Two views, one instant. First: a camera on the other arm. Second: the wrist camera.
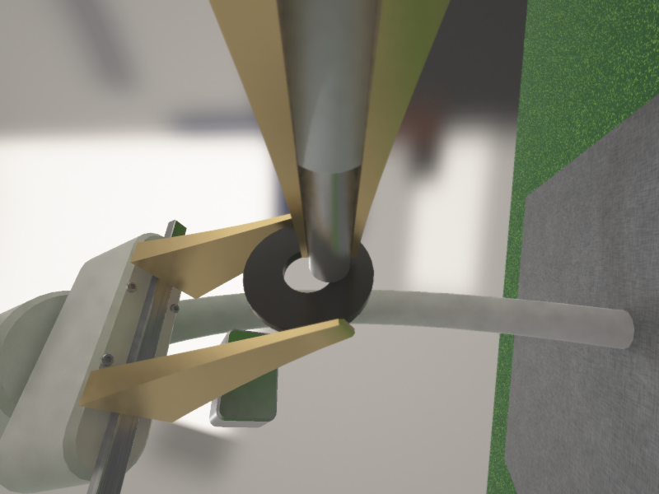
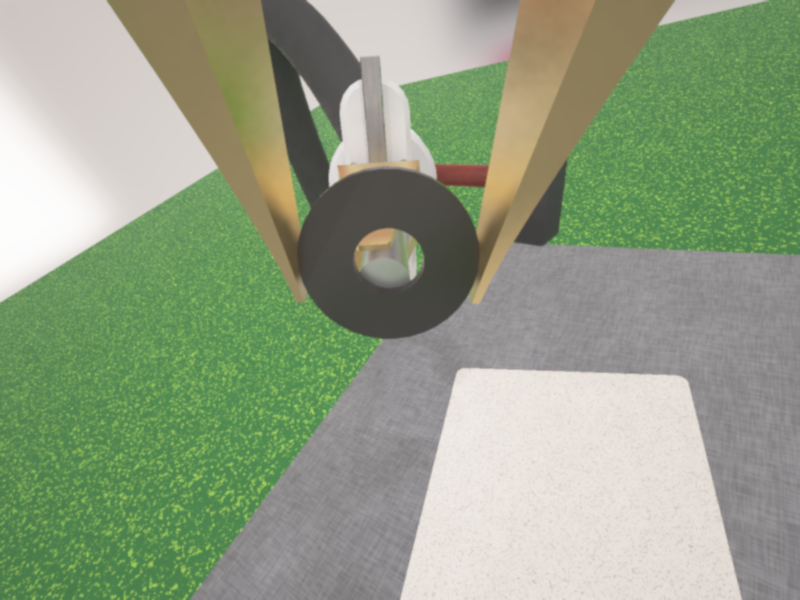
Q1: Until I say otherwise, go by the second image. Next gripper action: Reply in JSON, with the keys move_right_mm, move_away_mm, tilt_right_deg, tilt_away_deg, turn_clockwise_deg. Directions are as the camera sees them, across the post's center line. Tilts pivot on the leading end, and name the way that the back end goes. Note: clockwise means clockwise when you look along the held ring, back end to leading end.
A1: {"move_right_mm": -1.2, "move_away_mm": 8.1, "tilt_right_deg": 0, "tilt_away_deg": -1, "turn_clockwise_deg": 0}
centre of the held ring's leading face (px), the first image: (308, 270)
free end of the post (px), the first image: (329, 265)
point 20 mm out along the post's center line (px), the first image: (329, 292)
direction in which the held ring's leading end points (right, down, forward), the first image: [-0.01, -0.62, -0.79]
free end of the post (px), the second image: (384, 282)
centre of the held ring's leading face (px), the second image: (388, 257)
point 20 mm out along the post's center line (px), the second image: (383, 316)
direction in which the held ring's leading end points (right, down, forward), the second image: [-0.02, -0.46, 0.89]
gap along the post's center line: 0.001 m
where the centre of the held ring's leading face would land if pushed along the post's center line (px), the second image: (389, 256)
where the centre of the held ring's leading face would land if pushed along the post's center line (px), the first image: (308, 269)
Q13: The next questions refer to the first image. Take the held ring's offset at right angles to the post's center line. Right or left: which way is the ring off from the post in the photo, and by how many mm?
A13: Left, 8 mm
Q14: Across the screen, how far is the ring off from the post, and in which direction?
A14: 8 mm to the left
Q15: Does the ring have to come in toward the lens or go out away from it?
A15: out
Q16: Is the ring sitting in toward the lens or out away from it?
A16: in
